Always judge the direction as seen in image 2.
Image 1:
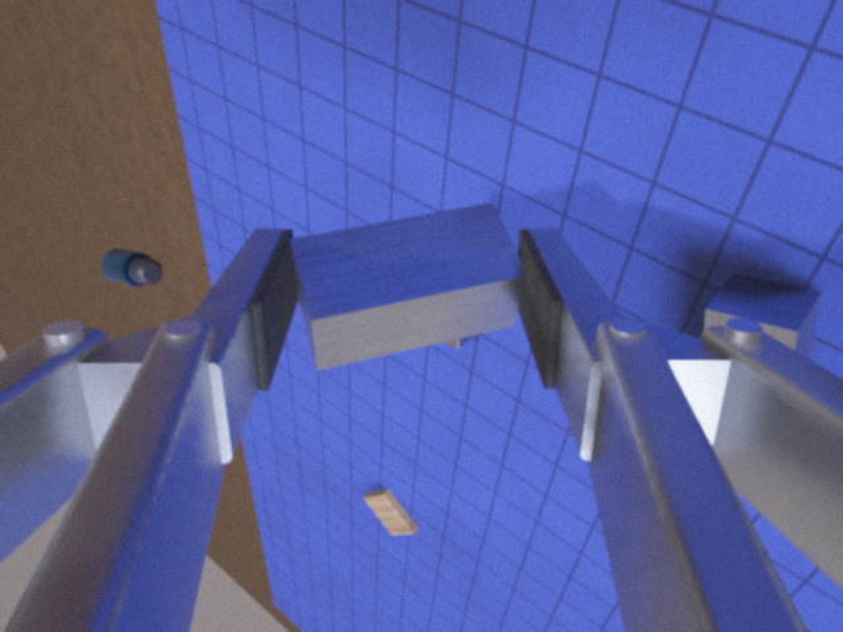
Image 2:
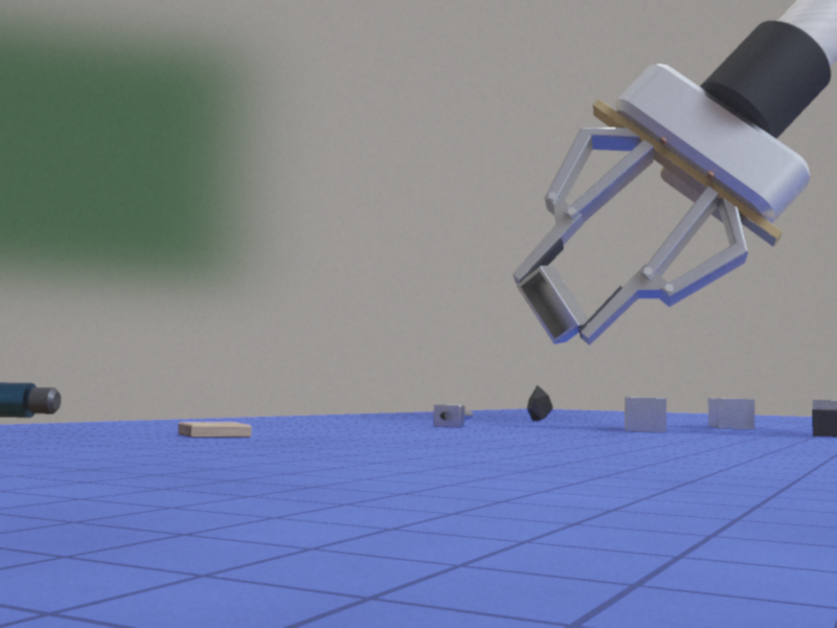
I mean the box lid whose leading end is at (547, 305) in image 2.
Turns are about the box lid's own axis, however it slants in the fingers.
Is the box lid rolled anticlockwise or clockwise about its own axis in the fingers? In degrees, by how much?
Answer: 16° clockwise
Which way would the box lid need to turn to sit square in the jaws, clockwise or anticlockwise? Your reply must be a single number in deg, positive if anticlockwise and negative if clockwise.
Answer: 16
